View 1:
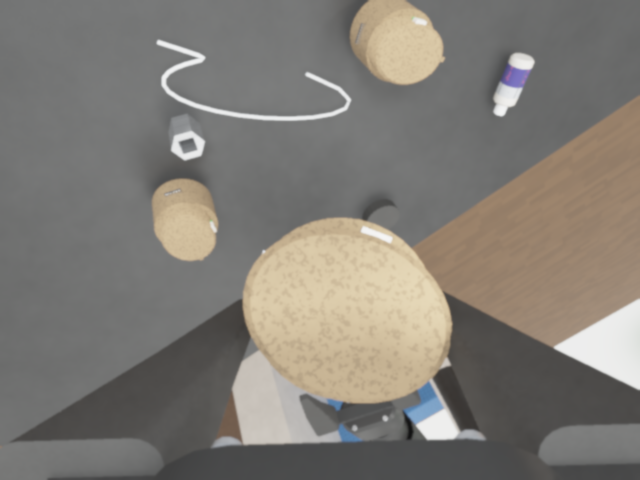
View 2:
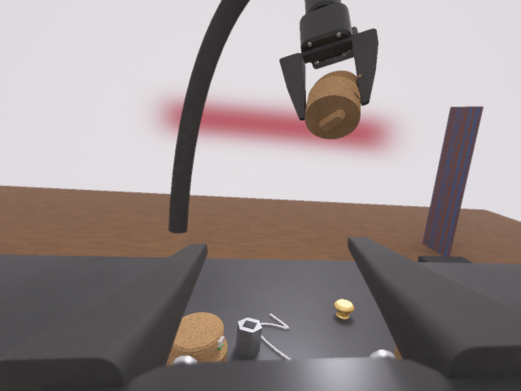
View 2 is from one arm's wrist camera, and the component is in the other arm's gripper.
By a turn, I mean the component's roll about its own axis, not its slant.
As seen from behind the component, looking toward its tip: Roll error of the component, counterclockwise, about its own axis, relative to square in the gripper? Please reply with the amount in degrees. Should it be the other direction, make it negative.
-23
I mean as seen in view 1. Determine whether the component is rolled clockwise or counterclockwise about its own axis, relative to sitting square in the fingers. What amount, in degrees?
23° clockwise
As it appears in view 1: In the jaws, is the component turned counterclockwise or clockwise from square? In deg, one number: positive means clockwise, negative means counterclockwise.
23
